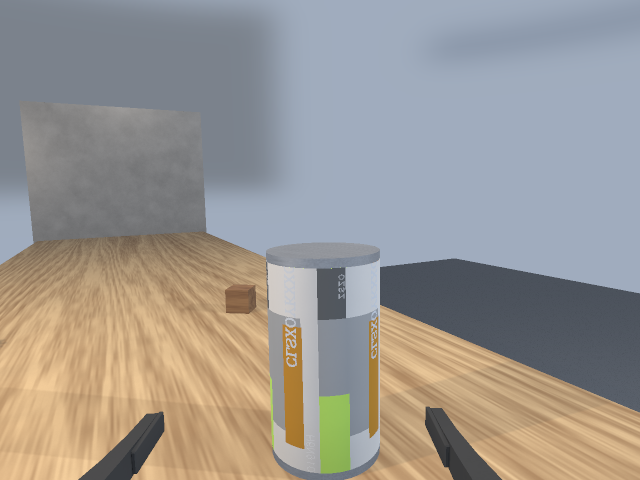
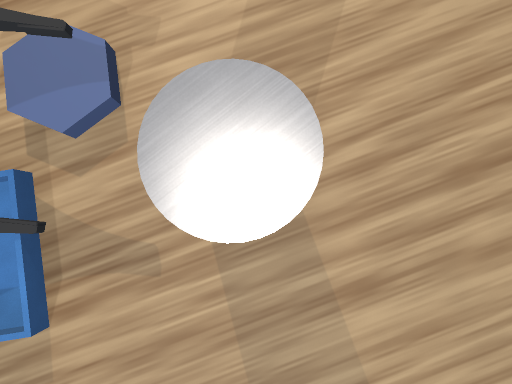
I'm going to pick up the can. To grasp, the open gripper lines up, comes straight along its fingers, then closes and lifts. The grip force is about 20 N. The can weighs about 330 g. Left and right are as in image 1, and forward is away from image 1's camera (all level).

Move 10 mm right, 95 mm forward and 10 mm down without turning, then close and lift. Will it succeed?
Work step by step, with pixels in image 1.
Open fingertips: [240, 348] and [401, 345]
Their height above the table: 63 mm
Way in: clear.
The fingers overlap it by 33 mm from their tips.
Width at the pads: 65 mm
Once gripped, the pads press on it head-on.
Weight: about 330 g
Center of mass: [324, 350]
The pads can hold that.
Answer: Yes.

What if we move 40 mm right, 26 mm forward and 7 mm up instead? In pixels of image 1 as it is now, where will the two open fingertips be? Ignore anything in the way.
[278, 370] and [502, 365]

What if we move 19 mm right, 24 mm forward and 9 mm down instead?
[231, 410] and [456, 406]

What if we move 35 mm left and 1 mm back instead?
[68, 422] and [330, 417]

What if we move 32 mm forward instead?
[190, 381] and [407, 377]

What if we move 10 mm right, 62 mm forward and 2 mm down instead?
[228, 358] and [415, 354]

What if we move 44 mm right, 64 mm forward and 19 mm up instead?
[292, 316] and [478, 313]

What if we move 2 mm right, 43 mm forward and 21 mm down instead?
[204, 413] and [407, 409]

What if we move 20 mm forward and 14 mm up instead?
[180, 362] and [413, 358]
